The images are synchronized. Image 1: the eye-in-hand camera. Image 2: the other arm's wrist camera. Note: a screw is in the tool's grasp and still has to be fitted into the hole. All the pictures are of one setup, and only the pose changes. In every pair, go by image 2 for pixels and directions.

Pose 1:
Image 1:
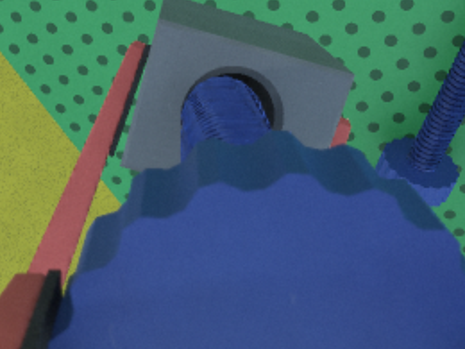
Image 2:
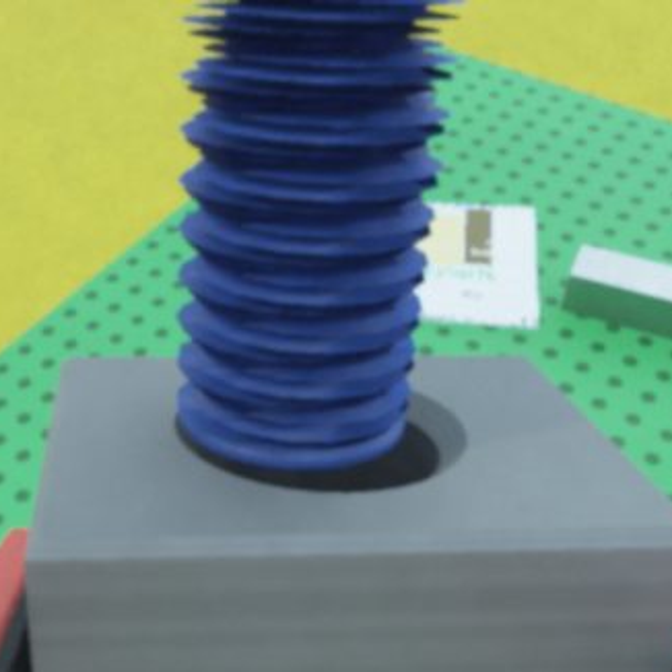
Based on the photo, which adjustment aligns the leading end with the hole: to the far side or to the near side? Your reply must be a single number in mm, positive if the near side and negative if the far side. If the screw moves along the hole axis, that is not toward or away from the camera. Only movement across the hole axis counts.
-0.7
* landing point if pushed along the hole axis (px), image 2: [290, 425]
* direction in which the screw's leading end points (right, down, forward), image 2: [-0.04, 0.87, 0.50]

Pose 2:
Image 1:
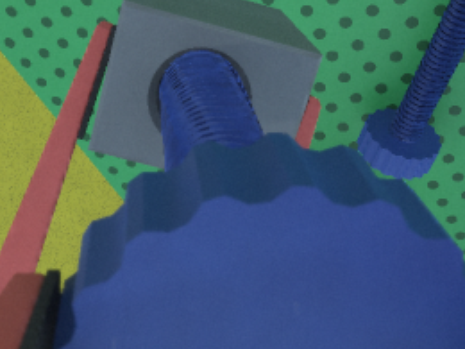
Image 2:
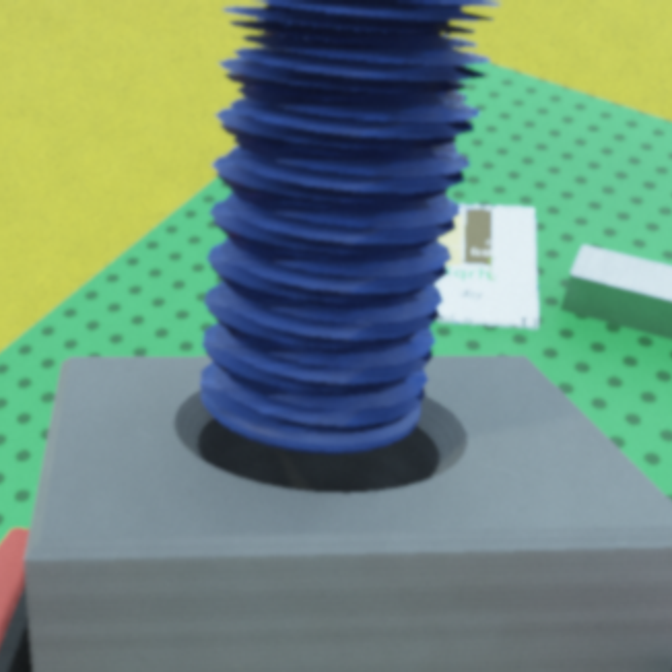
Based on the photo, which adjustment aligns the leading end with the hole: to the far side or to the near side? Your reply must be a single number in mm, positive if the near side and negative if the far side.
2.2
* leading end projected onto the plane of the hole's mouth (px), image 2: [308, 412]
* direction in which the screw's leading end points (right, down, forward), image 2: [-0.07, 0.86, 0.50]

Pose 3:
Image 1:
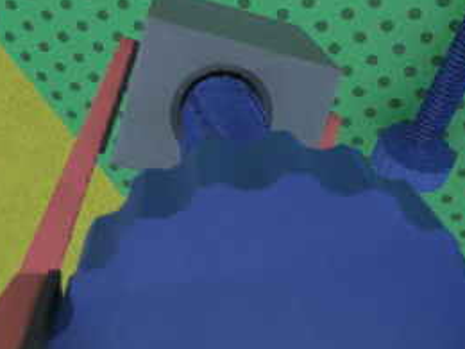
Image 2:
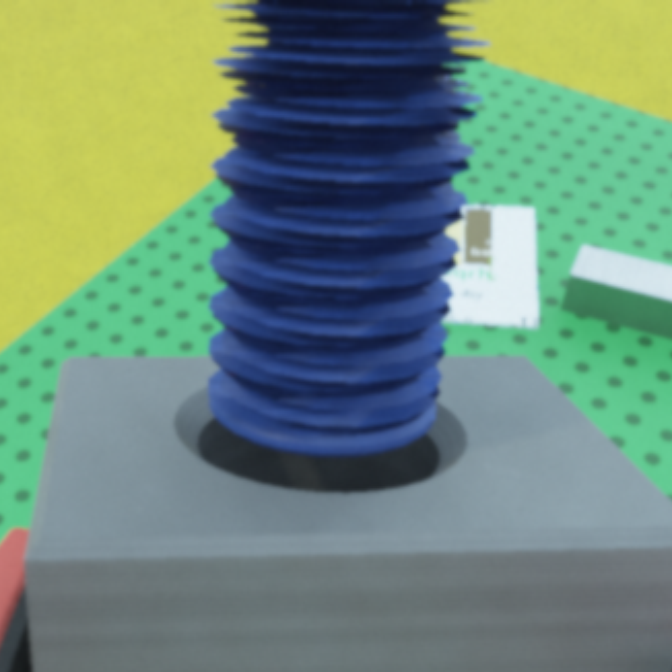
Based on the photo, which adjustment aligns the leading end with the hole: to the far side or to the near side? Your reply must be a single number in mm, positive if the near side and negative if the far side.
0.0
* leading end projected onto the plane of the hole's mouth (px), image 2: [319, 423]
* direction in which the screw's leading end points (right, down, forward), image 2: [-0.03, 0.88, 0.48]

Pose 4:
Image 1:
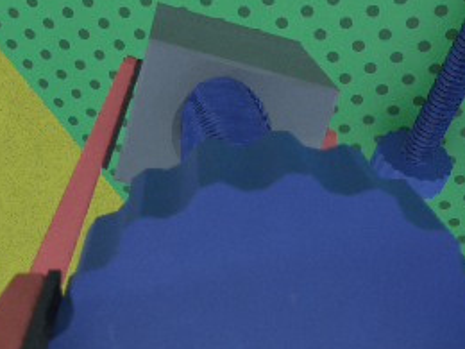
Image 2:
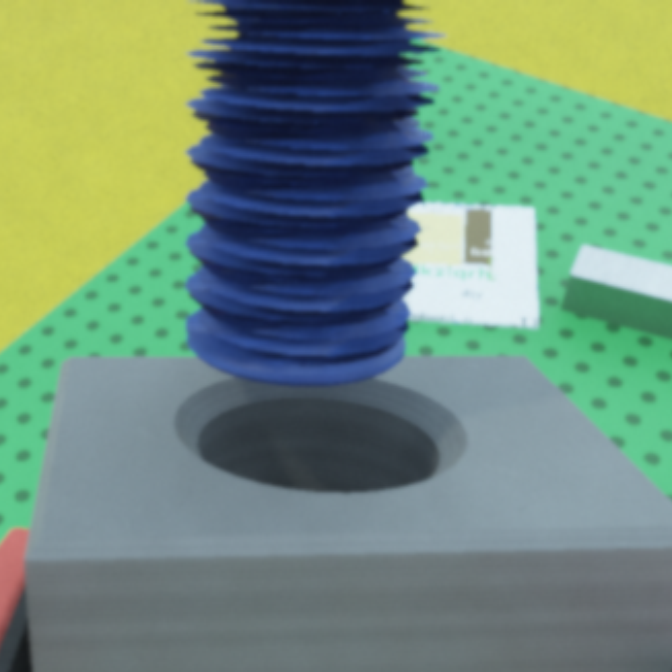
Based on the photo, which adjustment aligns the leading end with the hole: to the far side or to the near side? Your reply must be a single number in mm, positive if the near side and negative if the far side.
4.8
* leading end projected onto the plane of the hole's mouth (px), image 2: [291, 400]
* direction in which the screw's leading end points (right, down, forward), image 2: [-0.03, 0.88, 0.48]

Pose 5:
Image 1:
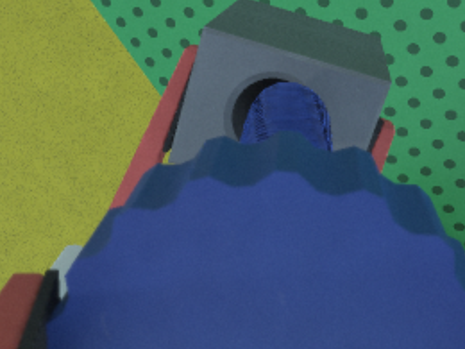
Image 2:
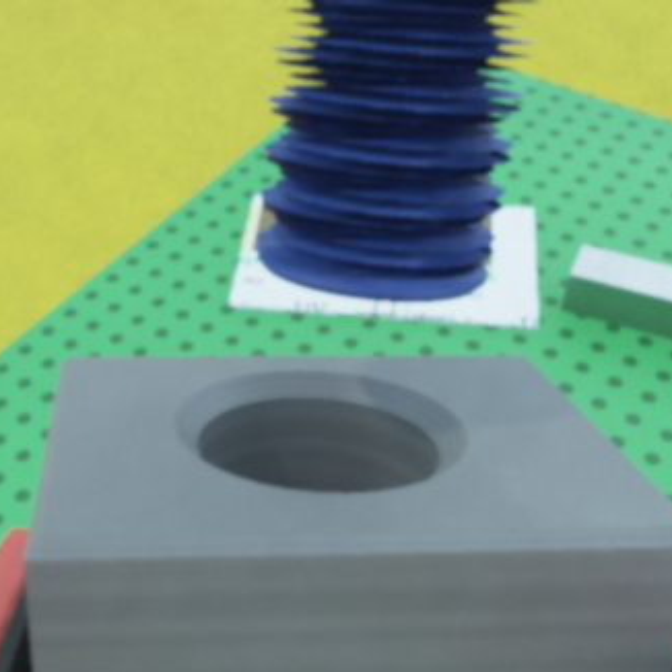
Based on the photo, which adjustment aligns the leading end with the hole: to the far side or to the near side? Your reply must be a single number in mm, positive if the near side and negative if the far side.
4.6
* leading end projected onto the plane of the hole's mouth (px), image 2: [356, 405]
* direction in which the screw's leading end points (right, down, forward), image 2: [-0.07, 0.88, 0.46]

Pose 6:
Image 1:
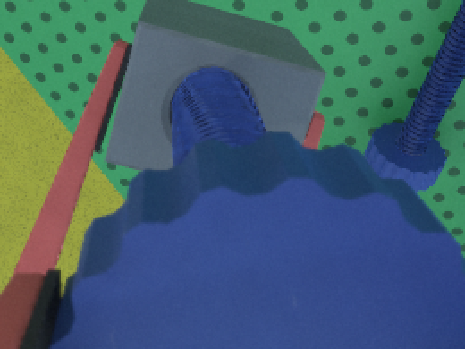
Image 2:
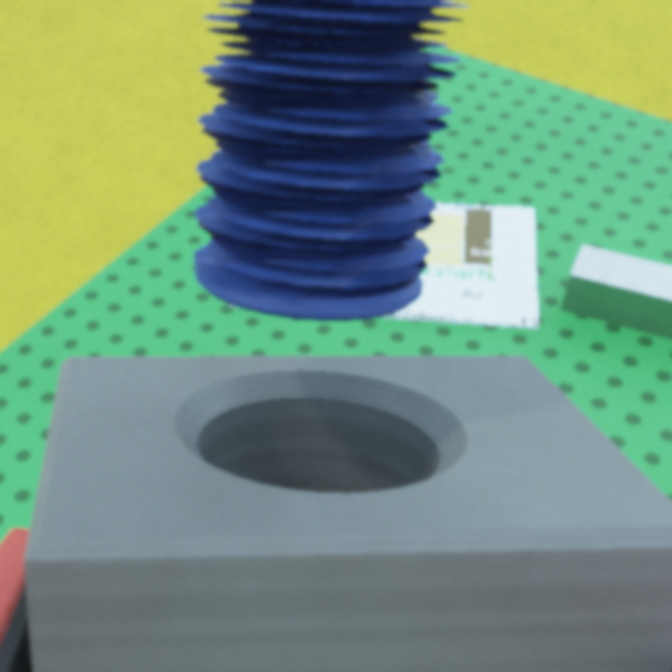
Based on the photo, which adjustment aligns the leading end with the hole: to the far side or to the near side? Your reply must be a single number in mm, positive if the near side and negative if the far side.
4.0
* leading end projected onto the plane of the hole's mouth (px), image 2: [299, 404]
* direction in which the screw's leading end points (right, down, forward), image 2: [-0.05, 0.87, 0.49]
